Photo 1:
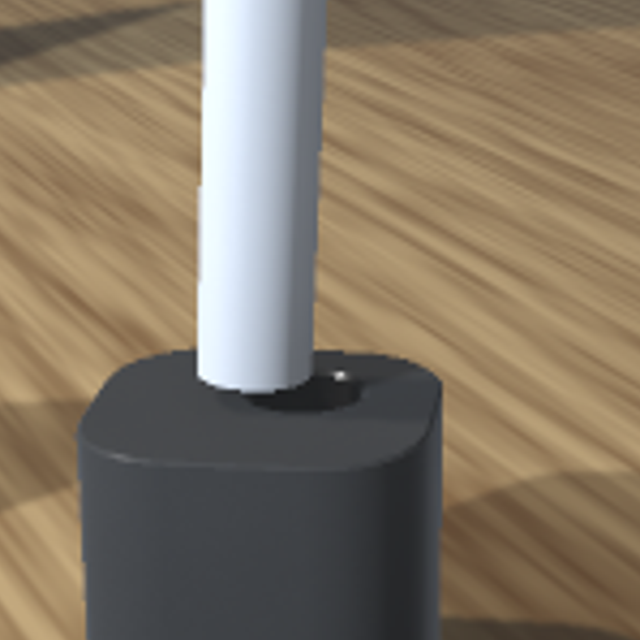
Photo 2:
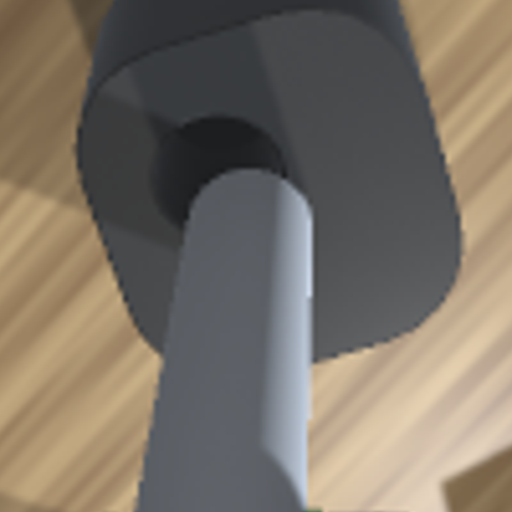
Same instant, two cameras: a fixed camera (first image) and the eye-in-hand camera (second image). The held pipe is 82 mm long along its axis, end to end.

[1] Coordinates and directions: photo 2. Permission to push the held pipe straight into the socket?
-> Not yet. Swing the held pipe's rear end 2° to the right and 2° further from the camera, pivoting on its tip. Shift the held pipe 3.3 mm to the left and 4.4 mm nearer to the camera. Then guide it straight in.
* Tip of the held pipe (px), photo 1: x=254, y=371
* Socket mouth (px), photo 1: x=304, y=390
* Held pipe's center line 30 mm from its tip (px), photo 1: x=263, y=93
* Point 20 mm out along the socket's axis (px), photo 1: x=302, y=210
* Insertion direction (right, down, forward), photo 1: [0.07, 0.91, 0.42]
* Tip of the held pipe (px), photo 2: x=249, y=228
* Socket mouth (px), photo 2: x=217, y=177
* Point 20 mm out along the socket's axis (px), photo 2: x=215, y=254
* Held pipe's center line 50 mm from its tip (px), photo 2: x=227, y=446
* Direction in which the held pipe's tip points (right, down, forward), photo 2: [0.01, -0.30, 0.95]
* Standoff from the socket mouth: 2.6 mm
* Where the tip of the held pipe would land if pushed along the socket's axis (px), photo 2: x=249, y=218
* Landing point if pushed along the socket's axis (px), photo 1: x=254, y=394
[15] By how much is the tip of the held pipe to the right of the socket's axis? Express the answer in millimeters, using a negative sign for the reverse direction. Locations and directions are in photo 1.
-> -5.4
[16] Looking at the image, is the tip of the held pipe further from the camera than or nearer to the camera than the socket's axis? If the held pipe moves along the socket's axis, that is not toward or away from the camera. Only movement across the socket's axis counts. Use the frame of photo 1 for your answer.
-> Nearer
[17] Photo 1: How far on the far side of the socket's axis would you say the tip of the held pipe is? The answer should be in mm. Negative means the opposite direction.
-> -0.8
